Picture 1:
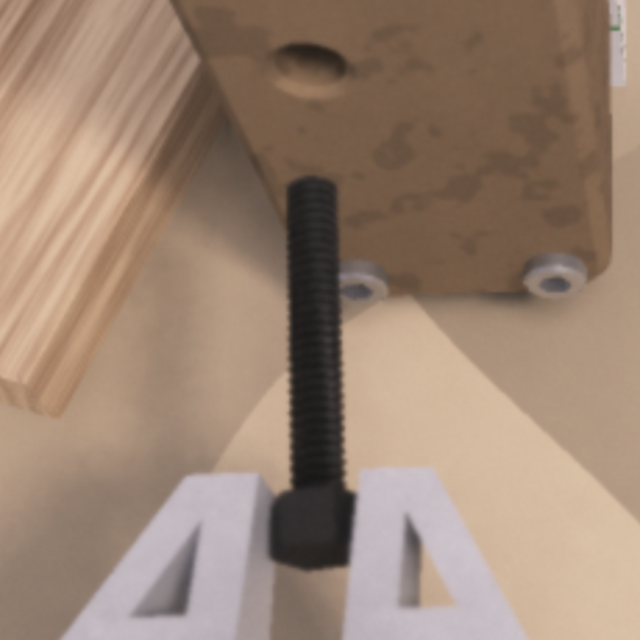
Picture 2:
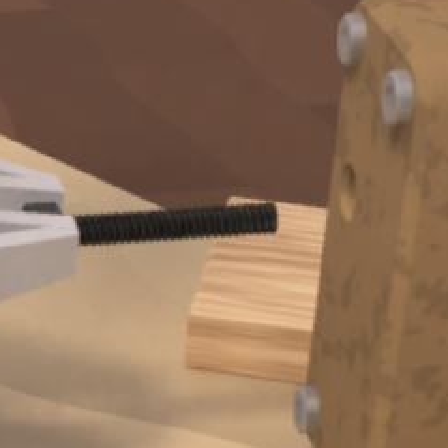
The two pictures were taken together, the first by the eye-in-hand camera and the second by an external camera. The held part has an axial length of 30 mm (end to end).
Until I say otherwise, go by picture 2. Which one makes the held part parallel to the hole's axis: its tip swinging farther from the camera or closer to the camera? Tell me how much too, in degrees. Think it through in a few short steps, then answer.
If it were straight, the held part would be seen about 76° from end-on
It's seen about 71° from end-on
Its back end leans 76 - 71 = 5° closer to the camera, so its tip points farther from the camera
Final answer: Closer, 5°

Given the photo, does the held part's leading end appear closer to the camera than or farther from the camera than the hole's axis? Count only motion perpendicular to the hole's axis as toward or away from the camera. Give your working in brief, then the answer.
Picture 2: tip at (273, 218), hole at (348, 192)
Picture 1: tip at (312, 188), hole at (310, 71)
Let g be the gap along the axis, d the offset away from picture 2's camera, and s the offset downward in picture 2
s ≈ 3.0 mm
In picture 2 it looks 8.7 mm out along the axis: 0.96 g + 0.28 d = 8.7
In picture 1 it looks 1.1 mm across the axis (right is positive): -0.75 d + 0.66 s = 1.1
Solving: g = 8.7 mm, d = 1.2 mm
Final answer: Farther

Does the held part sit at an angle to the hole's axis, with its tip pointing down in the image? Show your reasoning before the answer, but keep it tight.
Tip at (273, 218)
20 mm back along its center line: (110, 228)
If it were straight, that would be at (107, 218)
The difference has a component of 9.6 px down in the image
At about 8.49 px/mm, that's 9.6 / 8.49 = 1.1 mm
Its back end leans asin(1.1 / 20) = 3° that way, so its tip points up in the image
Final answer: No
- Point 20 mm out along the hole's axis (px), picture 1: (286, 293)
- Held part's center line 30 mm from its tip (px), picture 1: (319, 551)
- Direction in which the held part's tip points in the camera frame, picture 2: [0.98, -0.07, 0.17]
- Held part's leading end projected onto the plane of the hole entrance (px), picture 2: (345, 217)
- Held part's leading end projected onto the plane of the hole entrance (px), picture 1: (321, 97)
